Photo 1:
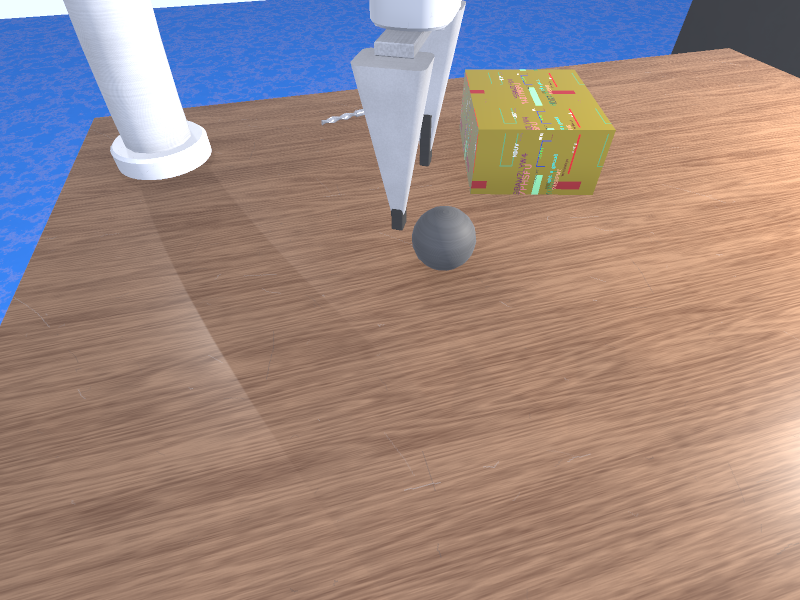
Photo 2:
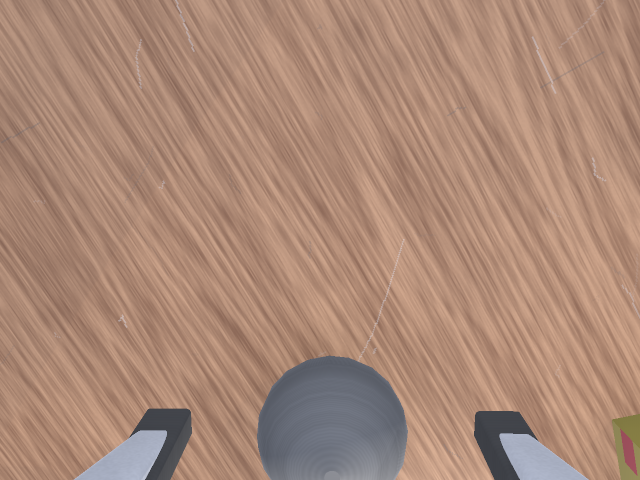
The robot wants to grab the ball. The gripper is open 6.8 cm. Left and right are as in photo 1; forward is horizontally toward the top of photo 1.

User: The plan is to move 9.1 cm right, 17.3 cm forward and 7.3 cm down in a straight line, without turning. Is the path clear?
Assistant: No
